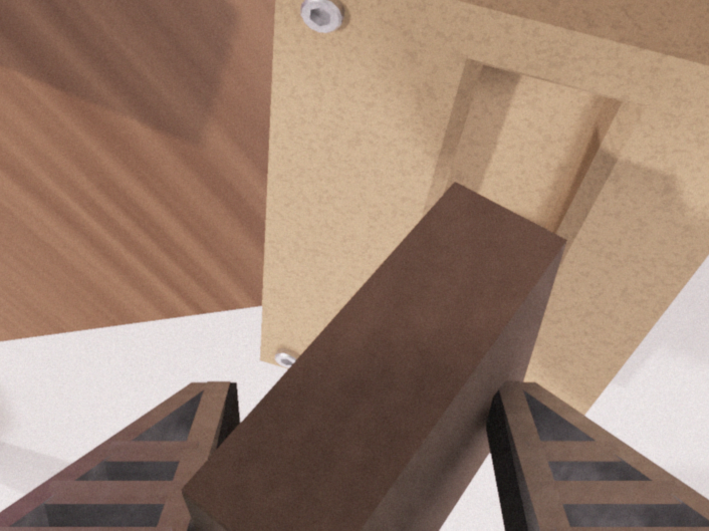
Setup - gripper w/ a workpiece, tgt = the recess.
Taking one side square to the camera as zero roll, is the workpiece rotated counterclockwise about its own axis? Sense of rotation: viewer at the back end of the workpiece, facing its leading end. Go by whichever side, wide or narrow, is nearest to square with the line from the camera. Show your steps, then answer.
Across its leading end, its midline runs from (441, 286) to (536, 341)
Square to the camera, that would run from (443, 279) to (533, 347)
So it's rolled about 13° counterclockwise
Answer: yes
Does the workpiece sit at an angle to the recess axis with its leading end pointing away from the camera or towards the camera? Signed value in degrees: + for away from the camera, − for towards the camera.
1
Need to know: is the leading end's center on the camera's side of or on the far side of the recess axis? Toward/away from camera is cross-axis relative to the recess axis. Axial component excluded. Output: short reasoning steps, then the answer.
Leading end at (487, 313), recess at (505, 204)
Gap along the axis ≈ 18.2 mm
Pushed straight in, it lands at (510, 191)
Its miss has a component of 13.6 px towards the camera
Scale that way ≈ 5.21 px/mm
Offset = 13.6 / 5.21 = 2.6 mm
Answer: camera's side
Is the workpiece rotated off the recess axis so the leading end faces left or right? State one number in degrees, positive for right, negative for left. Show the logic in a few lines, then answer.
Leading end at (487, 313)
20 mm back along its center line: (382, 454)
If it were straight, that would be at (454, 488)
The difference has a component of 77.2 px left
At about 10.54 px/mm, that's 77.2 / 10.54 = 7.3 mm
Its back end leans asin(7.3 / 20) = 21° that way, so its leading end points right
Answer: 21
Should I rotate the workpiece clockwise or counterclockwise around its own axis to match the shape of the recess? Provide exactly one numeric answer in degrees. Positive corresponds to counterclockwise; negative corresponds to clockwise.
-7
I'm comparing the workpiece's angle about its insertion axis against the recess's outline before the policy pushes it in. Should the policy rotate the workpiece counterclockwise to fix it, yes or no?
No.
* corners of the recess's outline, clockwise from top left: (480, 76), (621, 113), (525, 302), (420, 272)
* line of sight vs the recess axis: 49°
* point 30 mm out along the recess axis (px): (464, 421)
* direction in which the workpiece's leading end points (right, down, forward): [0.59, -0.59, 0.55]
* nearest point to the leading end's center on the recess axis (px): (482, 325)
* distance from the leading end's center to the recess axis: 2.6 mm
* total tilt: 21°
